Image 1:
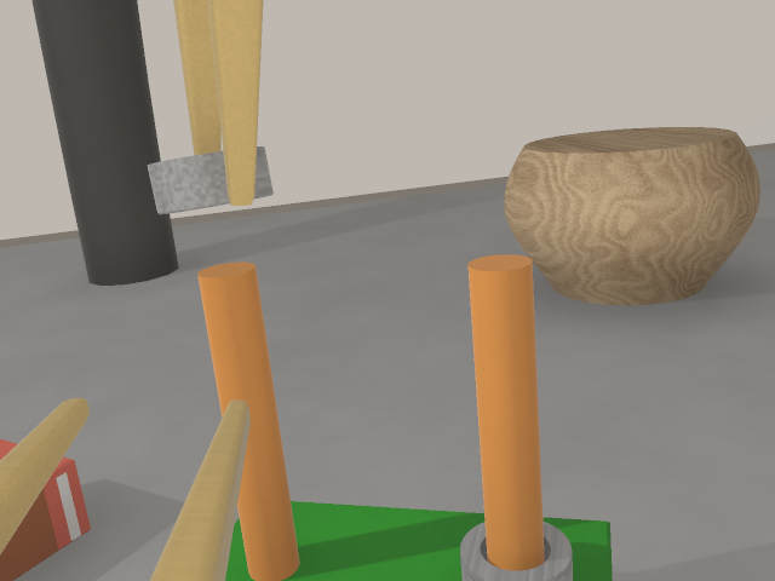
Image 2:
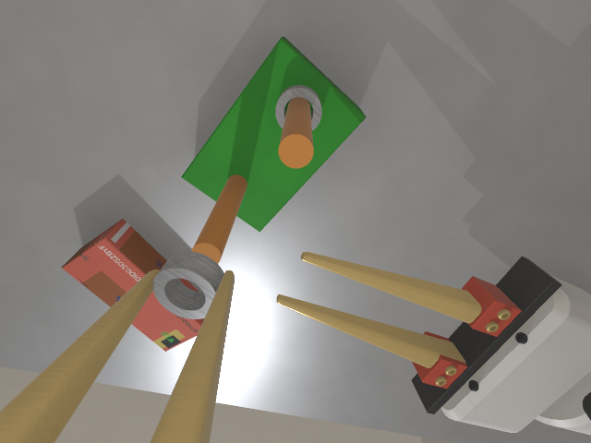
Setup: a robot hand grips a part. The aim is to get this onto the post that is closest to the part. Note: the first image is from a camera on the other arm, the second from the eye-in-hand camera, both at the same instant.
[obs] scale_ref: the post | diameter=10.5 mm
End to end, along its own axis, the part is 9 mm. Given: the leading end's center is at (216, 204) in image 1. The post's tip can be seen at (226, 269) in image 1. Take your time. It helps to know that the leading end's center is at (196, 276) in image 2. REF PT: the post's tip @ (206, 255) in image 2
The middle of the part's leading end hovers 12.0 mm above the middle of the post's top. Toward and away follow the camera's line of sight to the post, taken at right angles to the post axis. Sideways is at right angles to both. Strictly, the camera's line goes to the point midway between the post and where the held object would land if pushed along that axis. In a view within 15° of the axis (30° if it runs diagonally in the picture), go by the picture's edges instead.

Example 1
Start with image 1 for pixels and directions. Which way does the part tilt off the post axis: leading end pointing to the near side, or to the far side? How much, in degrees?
Near side, 7°
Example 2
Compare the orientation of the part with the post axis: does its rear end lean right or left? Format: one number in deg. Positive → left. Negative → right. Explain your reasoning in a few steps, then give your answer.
Leading end at (216, 204)
10 mm back along its center line: (205, 148)
If it were straight, that would be at (207, 147)
The difference has a component of 2.5 px left
At about 5.84 px/mm, that's 2.5 / 5.84 = 0.4 mm
Its rear end leans asin(0.4 / 10) = 2° that way, so its leading end points right
Answer: 2
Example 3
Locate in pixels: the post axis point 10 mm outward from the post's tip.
(218, 215)
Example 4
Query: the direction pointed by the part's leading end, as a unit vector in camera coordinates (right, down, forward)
[0.16, 0.97, 0.17]
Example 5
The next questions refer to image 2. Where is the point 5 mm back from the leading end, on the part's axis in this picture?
(189, 286)
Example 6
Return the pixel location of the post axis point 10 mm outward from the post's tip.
(198, 272)
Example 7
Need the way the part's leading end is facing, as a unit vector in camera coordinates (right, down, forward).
[0.15, -0.50, 0.85]
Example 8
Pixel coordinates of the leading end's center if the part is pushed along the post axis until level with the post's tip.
(205, 255)
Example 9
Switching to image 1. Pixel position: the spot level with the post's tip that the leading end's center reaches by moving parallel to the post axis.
(227, 269)
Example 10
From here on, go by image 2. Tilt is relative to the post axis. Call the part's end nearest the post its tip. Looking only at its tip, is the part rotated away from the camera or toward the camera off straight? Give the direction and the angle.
Toward the camera, 4°
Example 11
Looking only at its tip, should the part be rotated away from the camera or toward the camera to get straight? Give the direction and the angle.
Away from the camera, 4°
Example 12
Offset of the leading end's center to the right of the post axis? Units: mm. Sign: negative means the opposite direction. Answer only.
-0.1
